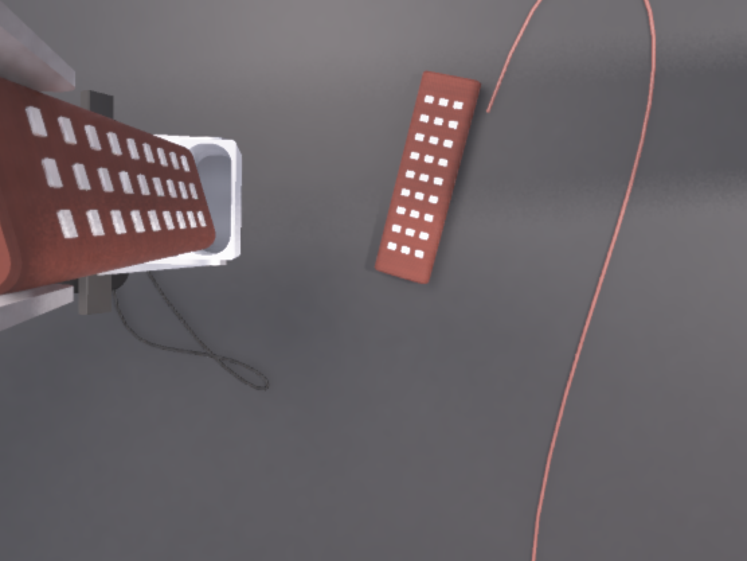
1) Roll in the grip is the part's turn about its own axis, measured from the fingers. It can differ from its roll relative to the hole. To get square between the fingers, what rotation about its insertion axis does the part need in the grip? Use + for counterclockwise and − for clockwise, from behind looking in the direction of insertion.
-17°
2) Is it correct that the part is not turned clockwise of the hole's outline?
Yes
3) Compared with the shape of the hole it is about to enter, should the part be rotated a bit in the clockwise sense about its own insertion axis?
Yes
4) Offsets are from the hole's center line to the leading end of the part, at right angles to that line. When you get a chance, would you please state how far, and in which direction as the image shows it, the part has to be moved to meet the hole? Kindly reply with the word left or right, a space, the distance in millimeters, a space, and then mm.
right 4.5 mm
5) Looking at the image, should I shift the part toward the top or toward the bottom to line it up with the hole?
Shift it toward the top of the image.
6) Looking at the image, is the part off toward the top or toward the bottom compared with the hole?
It's off toward the bottom of the image.
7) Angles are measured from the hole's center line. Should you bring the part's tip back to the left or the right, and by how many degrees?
The left, 7°
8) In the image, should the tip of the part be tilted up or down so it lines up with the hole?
down
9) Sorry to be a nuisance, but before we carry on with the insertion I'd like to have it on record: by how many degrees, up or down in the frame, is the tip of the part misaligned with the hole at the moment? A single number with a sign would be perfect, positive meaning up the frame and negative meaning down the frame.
+2°
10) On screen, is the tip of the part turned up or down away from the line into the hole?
up
